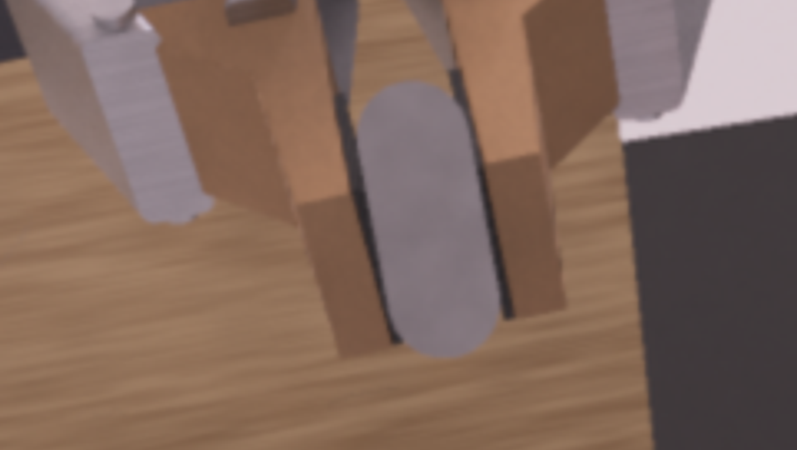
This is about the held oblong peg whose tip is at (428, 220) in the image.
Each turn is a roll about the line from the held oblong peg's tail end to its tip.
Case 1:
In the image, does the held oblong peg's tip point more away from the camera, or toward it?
Toward

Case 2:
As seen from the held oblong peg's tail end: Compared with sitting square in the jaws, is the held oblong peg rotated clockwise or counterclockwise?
Counterclockwise

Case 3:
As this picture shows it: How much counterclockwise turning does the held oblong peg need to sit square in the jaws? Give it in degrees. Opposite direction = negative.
2

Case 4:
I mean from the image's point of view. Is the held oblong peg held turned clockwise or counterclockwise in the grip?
Clockwise
